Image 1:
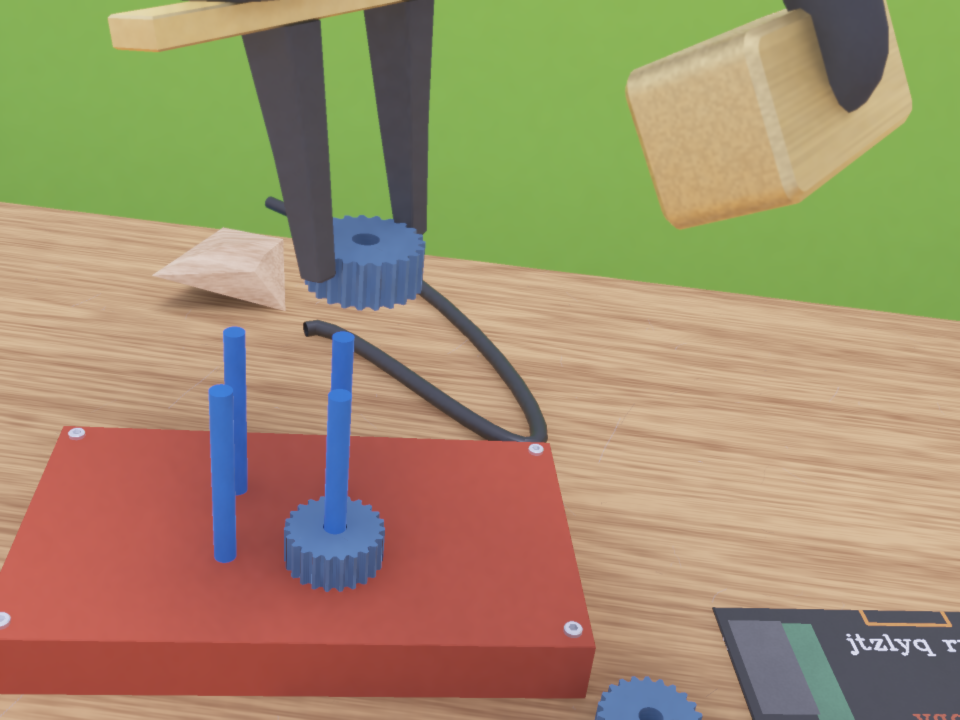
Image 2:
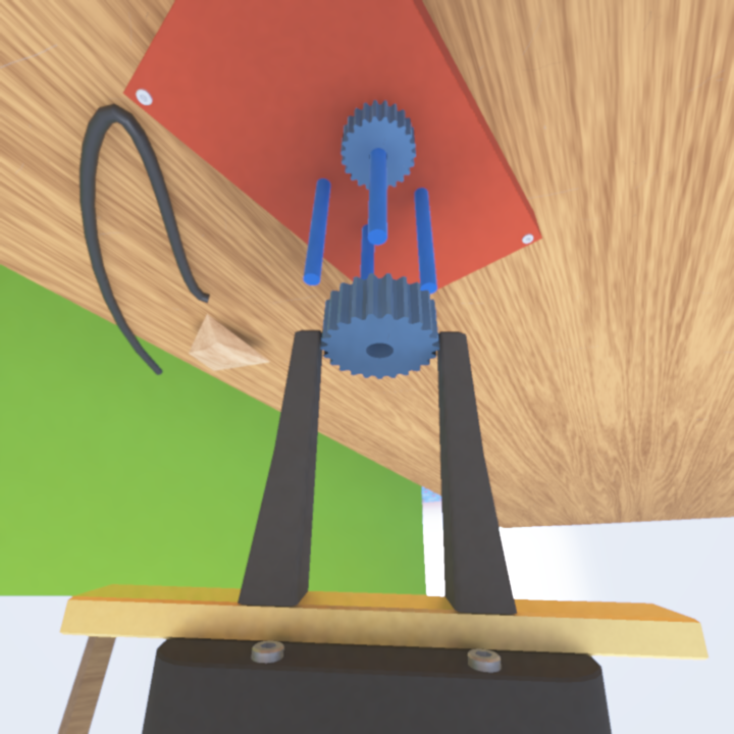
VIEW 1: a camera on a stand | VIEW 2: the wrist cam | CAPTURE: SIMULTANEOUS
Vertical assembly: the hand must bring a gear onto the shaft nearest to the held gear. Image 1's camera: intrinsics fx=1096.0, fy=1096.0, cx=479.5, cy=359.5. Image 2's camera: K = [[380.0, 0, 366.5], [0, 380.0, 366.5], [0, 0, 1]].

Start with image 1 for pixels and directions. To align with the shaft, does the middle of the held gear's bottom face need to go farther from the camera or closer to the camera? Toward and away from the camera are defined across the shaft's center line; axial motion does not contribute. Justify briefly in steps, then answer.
Image 1: leading end at (363, 282), shaft at (340, 395)
Image 2: leading end at (379, 312), shaft at (377, 237)
Let g be the gap along the axis, d the offset away from image 1's camera, and s the offset to the right in image 1
s ≈ 4.6 mm
In image 1 it looks 26.9 mm out along the axis: 0.84 g + 0.55 d - 0.01 s = 26.9
In image 2 it looks 0.8 mm across the axis (right is positive): -0.78 d - 0.63 s = 0.8
Solving: g = 35.2 mm, d = -4.7 mm
=> farther

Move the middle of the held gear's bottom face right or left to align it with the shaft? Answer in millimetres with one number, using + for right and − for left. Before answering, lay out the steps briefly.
Leading end at (363, 282), shaft at (340, 395)
Gap along the axis ≈ 35.2 mm
Pushed straight on, it lands at (357, 406)
Its miss has a component of 18.2 px right
Scale that way ≈ 3.95 px/mm
Offset = 18.2 / 3.95 = 4.6 mm
=> -4.6

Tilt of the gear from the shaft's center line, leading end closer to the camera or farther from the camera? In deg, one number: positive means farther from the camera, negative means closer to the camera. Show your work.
Leading end at (363, 282)
10 mm back along its center line: (365, 244)
If it were straight, that would be at (365, 244)
The difference has a component of 0.0 px closer to the camera
At about 1.84 px/mm, that's 0.0 / 1.84 = 0.0 mm
Its tail end leans asin(0.0 / 10) = 0° that way
=> 0
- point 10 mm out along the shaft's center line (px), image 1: (341, 362)
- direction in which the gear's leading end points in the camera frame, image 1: [-0.10, 0.85, 0.51]
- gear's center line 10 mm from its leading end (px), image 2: (379, 346)
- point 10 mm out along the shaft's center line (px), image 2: (377, 260)
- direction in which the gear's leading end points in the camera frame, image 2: [0.02, -0.86, 0.51]
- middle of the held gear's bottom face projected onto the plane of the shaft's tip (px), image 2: (380, 219)
